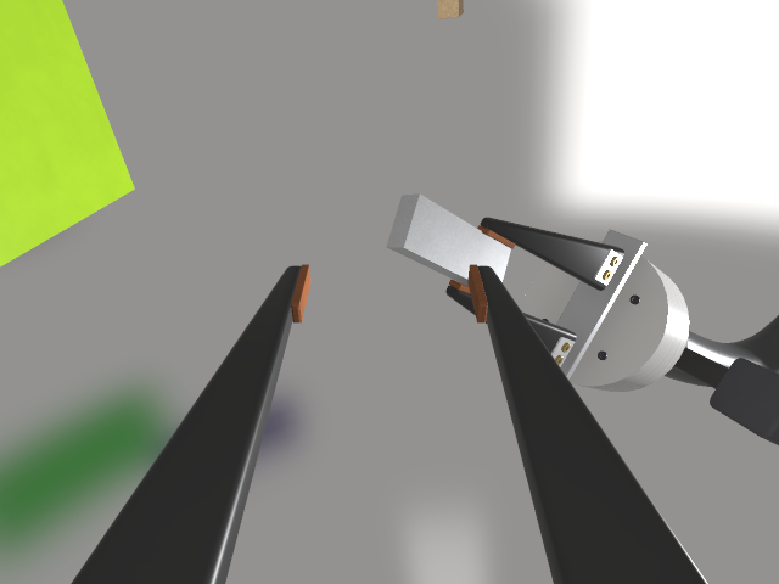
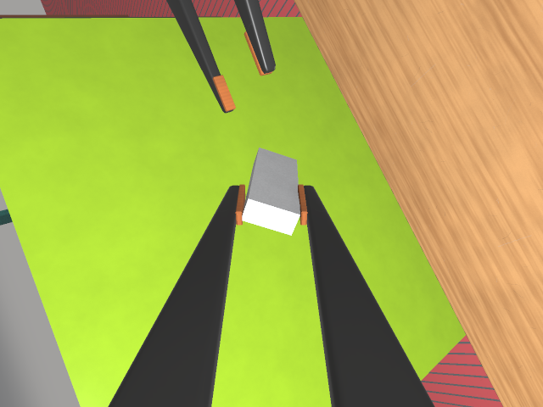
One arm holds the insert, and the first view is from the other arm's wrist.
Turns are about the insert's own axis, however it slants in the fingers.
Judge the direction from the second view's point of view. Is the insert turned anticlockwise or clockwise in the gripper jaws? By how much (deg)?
clockwise, 18°

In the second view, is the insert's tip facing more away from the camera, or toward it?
away

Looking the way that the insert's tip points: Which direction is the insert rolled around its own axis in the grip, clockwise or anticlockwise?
clockwise
